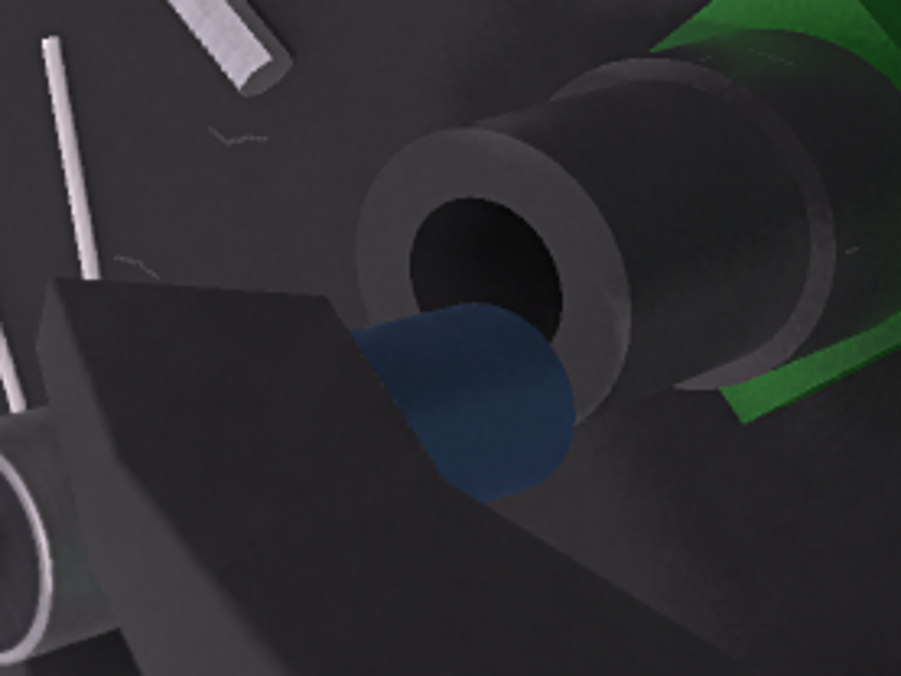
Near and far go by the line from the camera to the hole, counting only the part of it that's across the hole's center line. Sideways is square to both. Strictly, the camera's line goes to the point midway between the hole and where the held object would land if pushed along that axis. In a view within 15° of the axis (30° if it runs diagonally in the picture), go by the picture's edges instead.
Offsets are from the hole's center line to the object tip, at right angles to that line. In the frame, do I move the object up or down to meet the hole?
up
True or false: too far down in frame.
True
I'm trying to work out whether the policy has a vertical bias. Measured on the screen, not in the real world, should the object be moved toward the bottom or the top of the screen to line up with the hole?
Top
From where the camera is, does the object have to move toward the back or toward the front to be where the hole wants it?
back
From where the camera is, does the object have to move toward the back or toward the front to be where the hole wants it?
back
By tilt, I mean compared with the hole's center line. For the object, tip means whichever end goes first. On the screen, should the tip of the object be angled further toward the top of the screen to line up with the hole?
Yes
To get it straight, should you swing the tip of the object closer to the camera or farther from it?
closer
